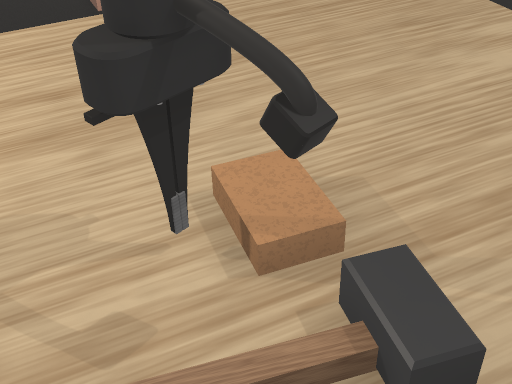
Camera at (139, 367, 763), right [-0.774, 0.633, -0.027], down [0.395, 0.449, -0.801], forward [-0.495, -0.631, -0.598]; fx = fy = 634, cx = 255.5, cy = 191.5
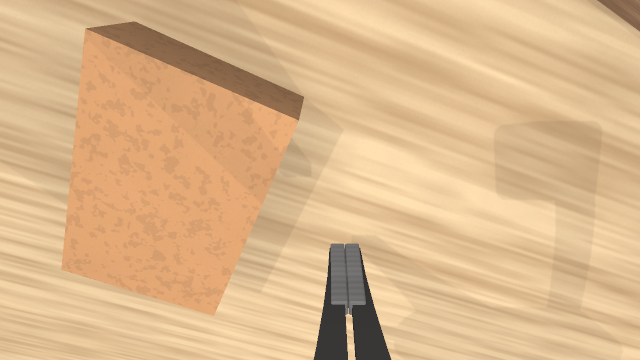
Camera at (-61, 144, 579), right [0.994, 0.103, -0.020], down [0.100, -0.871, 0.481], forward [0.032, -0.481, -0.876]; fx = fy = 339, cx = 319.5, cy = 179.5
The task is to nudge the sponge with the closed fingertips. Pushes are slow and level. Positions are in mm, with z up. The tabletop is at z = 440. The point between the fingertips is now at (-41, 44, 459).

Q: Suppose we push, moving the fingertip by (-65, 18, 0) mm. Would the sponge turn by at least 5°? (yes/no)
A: no

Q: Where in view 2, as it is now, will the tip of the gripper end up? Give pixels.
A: (197, 201)
